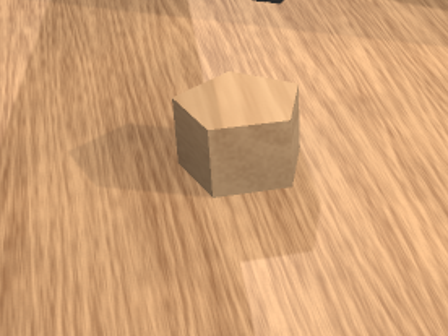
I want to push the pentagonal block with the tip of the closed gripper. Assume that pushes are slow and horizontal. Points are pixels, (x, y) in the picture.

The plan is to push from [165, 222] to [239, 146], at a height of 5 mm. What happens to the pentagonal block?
It slides along with almost no turn.
